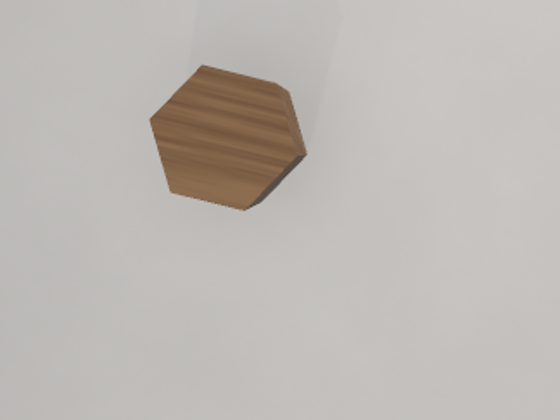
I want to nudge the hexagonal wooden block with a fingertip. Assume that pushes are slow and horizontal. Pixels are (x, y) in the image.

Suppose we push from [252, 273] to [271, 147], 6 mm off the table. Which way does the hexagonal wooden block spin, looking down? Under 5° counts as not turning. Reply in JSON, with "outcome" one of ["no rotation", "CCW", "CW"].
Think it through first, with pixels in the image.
In the image, it goes mostly up.
The center of mass is at [234, 138]. Projected to the push's height, it's at [241, 138].
The push's line passes right of the center of mass.
Pushing up, right of the center of mass, turns it counterclockwise.
Answer: {"outcome": "CCW"}
